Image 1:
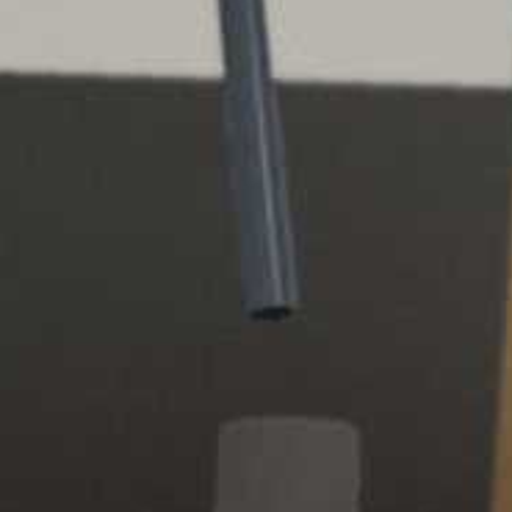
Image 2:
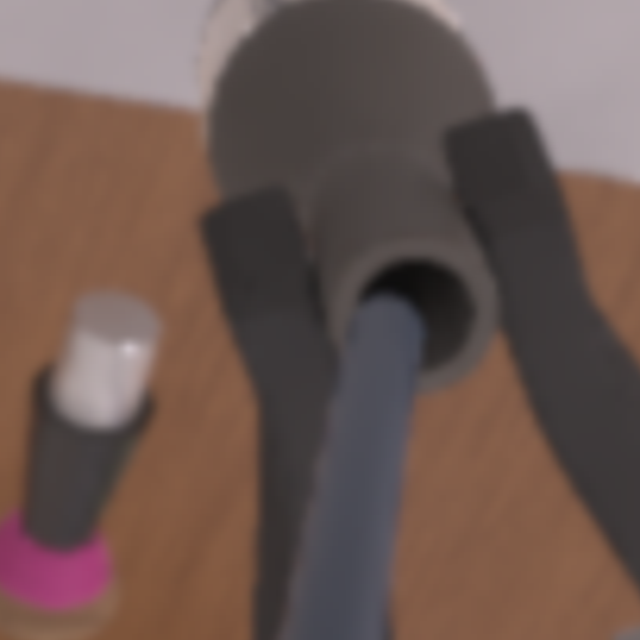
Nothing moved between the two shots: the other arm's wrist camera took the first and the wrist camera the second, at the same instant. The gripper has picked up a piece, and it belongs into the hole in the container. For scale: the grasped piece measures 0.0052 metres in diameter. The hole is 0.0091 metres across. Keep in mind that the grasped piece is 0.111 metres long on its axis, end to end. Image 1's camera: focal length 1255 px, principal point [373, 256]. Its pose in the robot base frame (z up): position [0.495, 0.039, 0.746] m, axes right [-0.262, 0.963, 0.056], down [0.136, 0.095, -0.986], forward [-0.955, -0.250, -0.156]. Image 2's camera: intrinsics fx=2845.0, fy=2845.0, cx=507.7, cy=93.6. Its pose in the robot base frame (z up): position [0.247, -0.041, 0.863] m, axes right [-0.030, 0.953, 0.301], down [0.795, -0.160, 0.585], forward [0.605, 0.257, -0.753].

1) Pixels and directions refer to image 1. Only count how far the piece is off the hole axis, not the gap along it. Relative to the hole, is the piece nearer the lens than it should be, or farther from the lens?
Farther
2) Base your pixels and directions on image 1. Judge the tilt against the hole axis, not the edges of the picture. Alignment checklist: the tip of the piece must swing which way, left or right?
left
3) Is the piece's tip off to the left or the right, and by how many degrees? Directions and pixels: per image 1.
The right, 7°
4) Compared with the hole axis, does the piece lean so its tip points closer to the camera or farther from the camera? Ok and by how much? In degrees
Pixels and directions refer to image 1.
3° closer
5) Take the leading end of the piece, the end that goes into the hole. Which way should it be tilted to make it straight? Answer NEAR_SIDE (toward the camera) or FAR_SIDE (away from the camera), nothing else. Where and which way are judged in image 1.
FAR_SIDE
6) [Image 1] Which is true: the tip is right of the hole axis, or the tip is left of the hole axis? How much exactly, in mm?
2.1 mm left
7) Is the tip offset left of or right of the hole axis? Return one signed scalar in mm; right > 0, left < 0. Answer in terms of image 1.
-2.1
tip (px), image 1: [270, 313]
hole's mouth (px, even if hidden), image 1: [289, 429]
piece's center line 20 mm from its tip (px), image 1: [253, 129]
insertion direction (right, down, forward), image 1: [-0.01, 0.95, -0.31]
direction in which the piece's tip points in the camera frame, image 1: [0.12, 0.93, -0.35]
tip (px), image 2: [384, 334]
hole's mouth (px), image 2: [414, 315]
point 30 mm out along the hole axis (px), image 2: [459, 448]
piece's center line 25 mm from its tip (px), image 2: [364, 451]
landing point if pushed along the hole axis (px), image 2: [371, 287]
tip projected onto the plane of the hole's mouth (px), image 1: [266, 435]
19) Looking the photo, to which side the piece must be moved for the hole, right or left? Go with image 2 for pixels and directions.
Right
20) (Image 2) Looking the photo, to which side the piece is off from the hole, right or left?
Left
